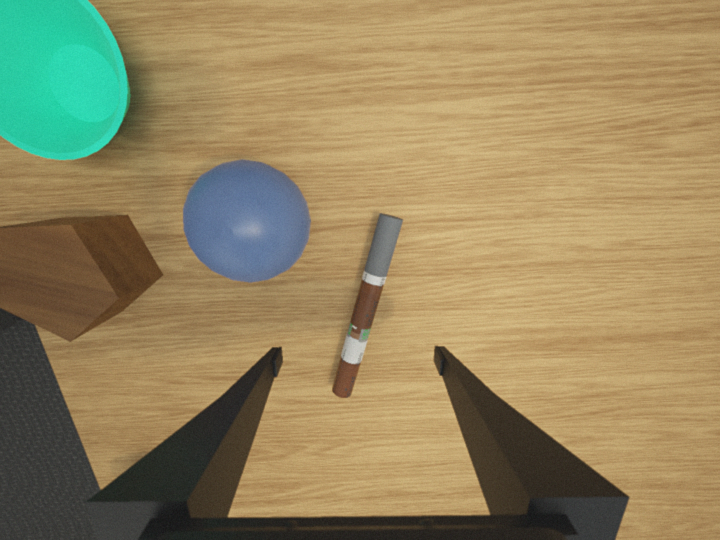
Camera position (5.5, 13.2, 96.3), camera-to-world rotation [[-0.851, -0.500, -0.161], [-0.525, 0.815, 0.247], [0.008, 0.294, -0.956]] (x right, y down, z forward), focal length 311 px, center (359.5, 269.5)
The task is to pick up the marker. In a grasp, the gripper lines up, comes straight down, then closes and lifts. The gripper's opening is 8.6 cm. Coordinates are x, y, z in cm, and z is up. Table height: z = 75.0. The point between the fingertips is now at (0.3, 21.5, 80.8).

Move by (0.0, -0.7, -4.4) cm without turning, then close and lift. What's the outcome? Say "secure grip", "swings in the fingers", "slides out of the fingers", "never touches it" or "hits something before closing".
slides out of the fingers

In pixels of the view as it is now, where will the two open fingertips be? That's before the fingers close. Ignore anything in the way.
(301, 310) and (424, 310)

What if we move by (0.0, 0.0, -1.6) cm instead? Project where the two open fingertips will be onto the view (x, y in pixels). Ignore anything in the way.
(288, 339) and (427, 339)

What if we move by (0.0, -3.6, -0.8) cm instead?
(315, 298) and (466, 297)

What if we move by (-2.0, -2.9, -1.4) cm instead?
(340, 320) and (483, 319)

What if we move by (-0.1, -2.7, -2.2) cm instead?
(312, 302) and (451, 301)
